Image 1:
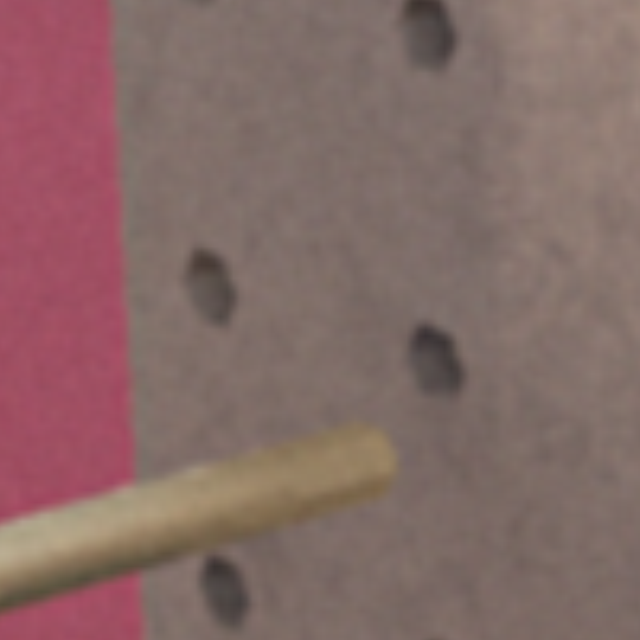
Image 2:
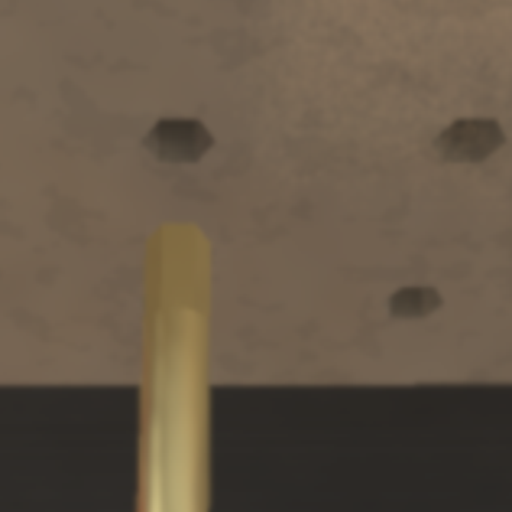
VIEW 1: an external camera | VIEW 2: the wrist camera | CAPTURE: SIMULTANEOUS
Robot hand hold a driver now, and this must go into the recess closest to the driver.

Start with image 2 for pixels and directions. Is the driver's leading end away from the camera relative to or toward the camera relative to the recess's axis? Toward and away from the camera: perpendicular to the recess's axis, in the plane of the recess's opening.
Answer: Away

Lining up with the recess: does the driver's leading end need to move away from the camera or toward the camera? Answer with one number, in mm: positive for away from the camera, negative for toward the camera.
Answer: -6.0
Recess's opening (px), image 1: [435, 365]
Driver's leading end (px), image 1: [376, 457]
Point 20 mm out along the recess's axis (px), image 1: [240, 425]
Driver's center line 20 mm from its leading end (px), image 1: [174, 518]
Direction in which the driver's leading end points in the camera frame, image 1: [0.72, -0.29, 0.63]
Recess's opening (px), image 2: [178, 141]
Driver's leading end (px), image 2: [178, 238]
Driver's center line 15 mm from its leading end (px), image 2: [175, 372]
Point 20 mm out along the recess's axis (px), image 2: [181, 323]
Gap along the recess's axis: 6.5 mm
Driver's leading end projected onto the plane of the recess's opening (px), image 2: [177, 183]
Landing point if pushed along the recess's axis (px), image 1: [438, 438]
